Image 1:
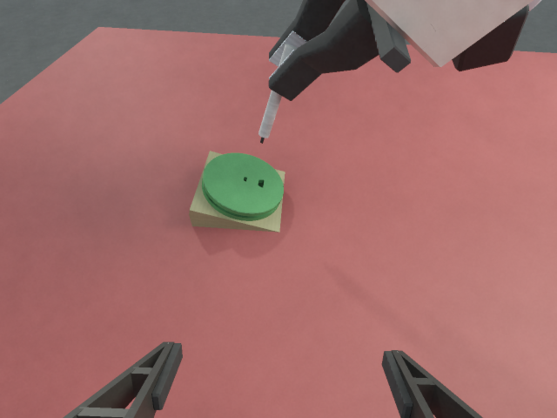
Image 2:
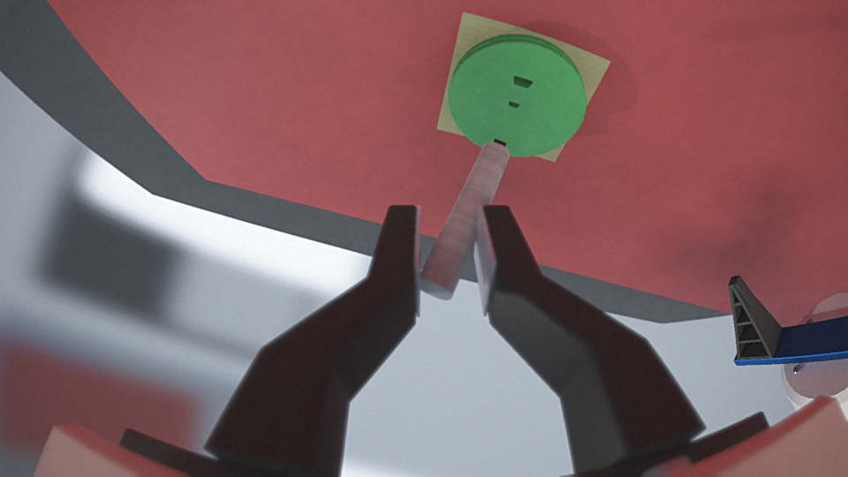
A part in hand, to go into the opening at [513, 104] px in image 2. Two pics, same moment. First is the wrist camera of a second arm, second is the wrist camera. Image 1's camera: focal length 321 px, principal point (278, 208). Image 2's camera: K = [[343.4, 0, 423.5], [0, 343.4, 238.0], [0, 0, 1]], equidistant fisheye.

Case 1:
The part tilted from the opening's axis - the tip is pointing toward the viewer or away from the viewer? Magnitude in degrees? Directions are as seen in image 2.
4 degrees away
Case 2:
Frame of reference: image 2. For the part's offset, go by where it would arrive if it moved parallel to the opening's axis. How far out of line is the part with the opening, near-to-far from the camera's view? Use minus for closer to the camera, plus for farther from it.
-4.2 mm
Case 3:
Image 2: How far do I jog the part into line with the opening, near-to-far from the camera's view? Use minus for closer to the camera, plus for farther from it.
+4.2 mm
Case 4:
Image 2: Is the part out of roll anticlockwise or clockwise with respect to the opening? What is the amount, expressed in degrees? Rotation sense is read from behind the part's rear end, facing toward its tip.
Unclear from this view: probably between 21 degrees clockwise and 7 degrees anticlockwise. I'd look again from closer, or from another side.
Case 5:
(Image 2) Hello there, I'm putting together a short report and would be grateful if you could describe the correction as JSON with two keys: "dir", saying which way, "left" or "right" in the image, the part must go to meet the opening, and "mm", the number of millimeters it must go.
{"dir": "right", "mm": 4.2}
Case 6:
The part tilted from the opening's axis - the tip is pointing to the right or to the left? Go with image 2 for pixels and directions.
Right
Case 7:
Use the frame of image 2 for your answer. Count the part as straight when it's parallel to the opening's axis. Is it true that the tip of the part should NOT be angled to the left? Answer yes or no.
no
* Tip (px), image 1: (261, 141)
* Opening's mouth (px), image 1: (245, 179)
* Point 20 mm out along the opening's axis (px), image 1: (252, 156)
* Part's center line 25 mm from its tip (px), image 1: (273, 102)
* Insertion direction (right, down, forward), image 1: [-0.29, 0.62, 0.73]
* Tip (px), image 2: (500, 142)
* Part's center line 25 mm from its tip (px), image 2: (476, 195)
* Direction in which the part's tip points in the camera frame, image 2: [0.40, -0.75, 0.53]
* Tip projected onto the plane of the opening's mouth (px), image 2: (502, 95)
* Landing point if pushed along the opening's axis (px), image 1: (250, 174)
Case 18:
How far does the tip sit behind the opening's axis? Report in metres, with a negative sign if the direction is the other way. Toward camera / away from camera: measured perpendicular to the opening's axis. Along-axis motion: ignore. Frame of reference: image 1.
0.0054
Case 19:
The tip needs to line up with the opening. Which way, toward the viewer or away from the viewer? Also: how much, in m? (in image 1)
0.0054 m toward
